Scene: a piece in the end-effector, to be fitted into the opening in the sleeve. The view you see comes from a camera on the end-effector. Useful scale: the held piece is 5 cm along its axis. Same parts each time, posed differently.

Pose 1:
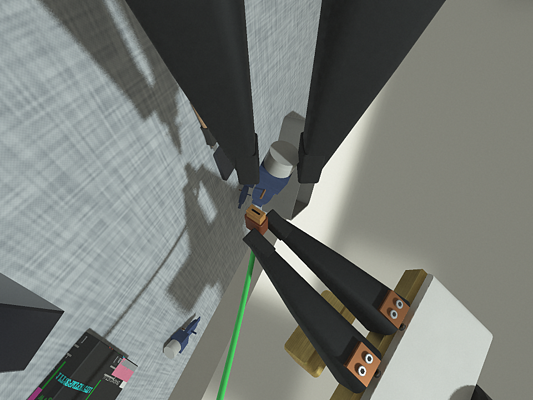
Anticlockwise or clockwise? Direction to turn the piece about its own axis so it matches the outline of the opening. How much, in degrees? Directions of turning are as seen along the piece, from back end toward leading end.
Clockwise, 13 deg

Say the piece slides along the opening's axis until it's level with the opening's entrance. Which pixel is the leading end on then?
[257, 213]

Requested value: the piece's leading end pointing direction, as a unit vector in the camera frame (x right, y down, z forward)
[-0.27, 0.45, 0.85]

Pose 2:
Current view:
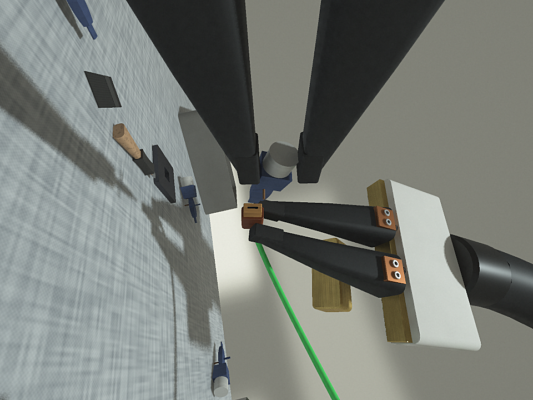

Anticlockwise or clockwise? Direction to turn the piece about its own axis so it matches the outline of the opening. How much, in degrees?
0 deg

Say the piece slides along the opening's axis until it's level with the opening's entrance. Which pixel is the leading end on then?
[252, 207]

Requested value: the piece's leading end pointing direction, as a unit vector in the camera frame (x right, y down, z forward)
[-0.31, 0.42, 0.85]

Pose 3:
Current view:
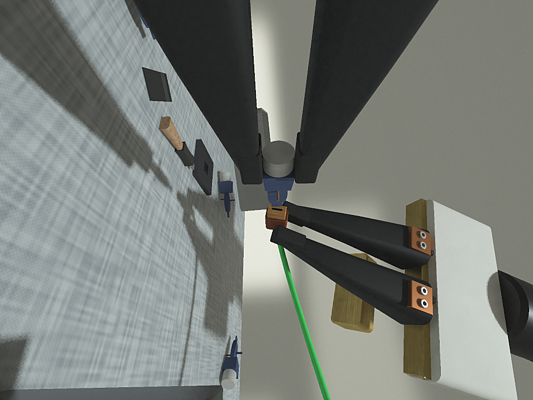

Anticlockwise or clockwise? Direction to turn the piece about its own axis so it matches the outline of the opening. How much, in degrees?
Clockwise, 12 deg

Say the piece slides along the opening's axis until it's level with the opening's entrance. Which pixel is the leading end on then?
[276, 211]

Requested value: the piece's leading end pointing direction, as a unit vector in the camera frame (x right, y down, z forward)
[0.02, 0.47, 0.88]

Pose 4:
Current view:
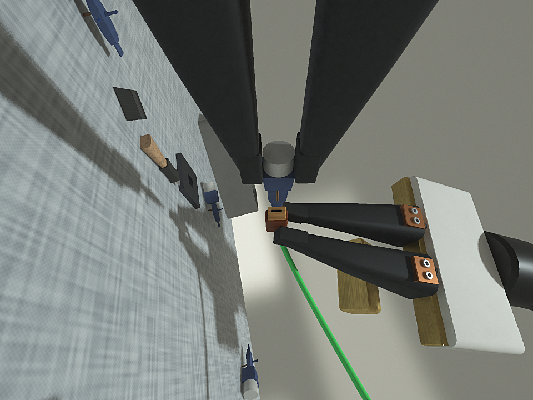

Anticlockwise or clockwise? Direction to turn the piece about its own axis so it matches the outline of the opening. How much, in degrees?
0 deg

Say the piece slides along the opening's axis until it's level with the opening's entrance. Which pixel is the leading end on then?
[276, 210]

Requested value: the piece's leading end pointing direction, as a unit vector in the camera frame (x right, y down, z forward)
[0.02, 0.47, 0.88]

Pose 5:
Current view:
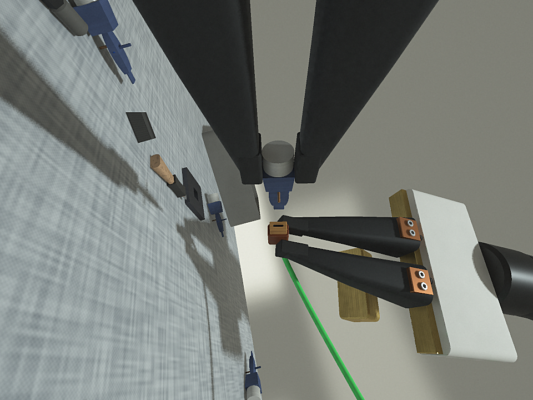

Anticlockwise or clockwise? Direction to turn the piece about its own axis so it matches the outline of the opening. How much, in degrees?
0 deg

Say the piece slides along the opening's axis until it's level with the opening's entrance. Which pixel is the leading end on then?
[278, 222]

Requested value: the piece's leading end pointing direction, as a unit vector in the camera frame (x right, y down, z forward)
[0.05, 0.51, 0.86]

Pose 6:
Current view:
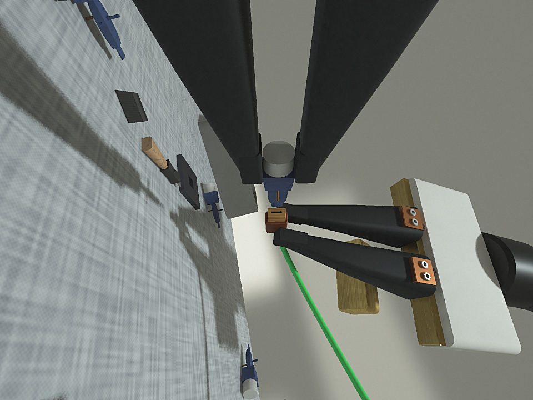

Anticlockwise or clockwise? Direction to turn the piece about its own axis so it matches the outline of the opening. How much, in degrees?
0 deg

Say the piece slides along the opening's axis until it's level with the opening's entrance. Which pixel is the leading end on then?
[276, 212]

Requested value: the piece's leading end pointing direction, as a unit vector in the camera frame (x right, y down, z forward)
[0.02, 0.47, 0.88]

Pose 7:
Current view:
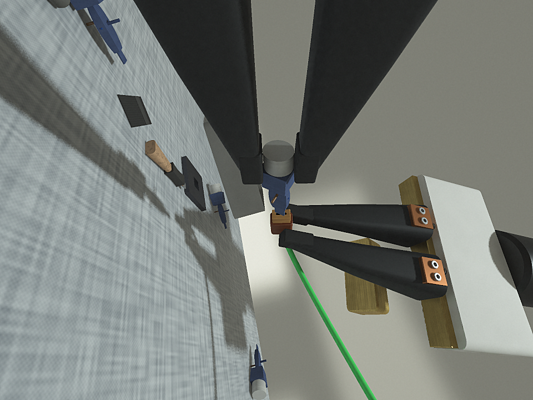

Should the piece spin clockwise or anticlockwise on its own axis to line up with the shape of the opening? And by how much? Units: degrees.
Anticlockwise, 30 deg

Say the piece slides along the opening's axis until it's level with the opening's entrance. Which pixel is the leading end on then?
[279, 218]

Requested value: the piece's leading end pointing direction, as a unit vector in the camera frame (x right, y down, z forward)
[0.05, 0.57, 0.82]

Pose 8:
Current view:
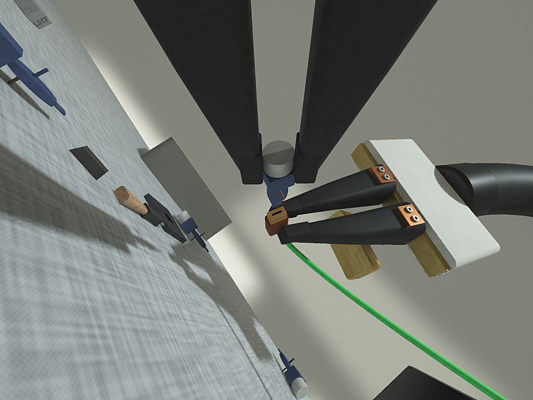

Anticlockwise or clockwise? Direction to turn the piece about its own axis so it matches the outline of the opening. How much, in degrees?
0 deg

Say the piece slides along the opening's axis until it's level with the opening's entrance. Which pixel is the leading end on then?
[276, 213]

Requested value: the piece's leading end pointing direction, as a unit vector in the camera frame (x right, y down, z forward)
[0.02, 0.46, 0.89]
